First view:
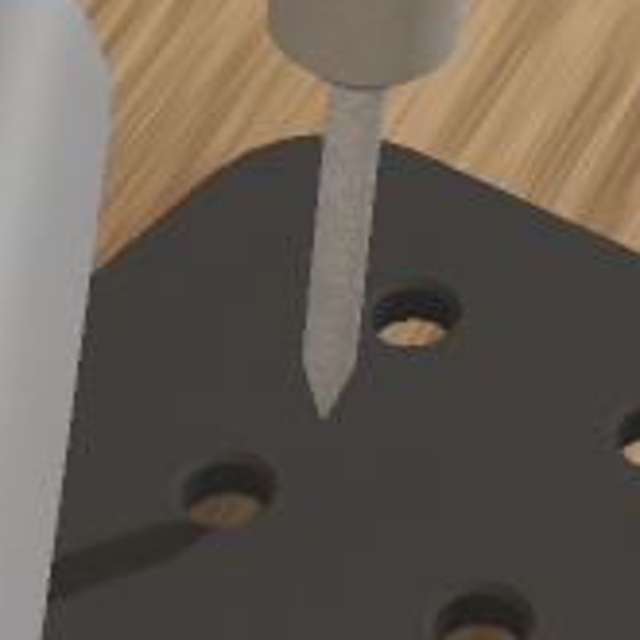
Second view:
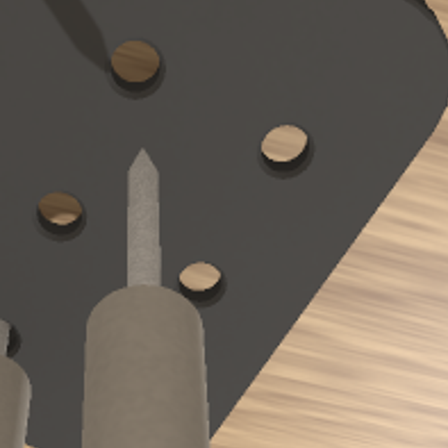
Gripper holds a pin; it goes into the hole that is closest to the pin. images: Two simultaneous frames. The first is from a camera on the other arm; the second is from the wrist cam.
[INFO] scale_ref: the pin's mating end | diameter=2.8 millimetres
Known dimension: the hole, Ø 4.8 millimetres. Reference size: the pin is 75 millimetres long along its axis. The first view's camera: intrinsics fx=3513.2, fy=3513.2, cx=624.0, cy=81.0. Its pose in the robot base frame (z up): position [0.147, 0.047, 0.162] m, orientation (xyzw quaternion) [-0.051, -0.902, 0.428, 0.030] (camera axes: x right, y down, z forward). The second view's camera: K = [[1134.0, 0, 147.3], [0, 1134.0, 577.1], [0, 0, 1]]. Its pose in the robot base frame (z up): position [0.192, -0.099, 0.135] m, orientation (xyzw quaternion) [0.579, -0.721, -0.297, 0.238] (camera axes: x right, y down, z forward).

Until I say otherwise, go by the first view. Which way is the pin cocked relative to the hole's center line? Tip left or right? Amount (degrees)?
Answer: 7° left
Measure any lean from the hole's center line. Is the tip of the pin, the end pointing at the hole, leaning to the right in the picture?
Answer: No
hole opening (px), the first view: (223, 487)
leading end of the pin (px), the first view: (323, 415)
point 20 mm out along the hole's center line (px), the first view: (199, 212)
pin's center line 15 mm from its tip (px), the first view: (344, 206)
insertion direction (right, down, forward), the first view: [-0.01, 0.77, 0.63]
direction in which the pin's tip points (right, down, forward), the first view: [-0.13, 0.77, 0.63]
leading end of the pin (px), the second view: (142, 150)
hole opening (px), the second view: (135, 68)
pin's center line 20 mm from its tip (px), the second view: (144, 279)
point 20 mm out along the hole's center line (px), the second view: (133, 161)
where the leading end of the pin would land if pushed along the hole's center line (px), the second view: (142, 126)
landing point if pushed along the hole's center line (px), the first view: (327, 486)
